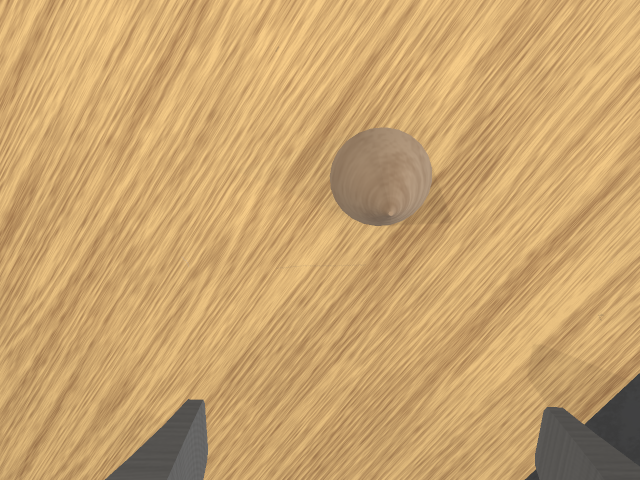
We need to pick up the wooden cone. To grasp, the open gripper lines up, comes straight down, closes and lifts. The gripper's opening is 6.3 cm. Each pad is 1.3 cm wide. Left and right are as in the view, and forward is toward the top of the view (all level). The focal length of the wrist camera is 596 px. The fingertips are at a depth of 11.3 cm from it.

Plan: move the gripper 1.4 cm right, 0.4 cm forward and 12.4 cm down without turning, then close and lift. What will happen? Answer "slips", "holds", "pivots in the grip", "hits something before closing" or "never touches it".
holds

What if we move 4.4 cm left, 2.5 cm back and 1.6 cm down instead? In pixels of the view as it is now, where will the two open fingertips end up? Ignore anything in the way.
(39, 463) and (310, 469)

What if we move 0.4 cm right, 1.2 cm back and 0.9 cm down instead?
(239, 446) and (538, 452)

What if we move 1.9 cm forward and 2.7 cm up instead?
(159, 448) and (622, 458)
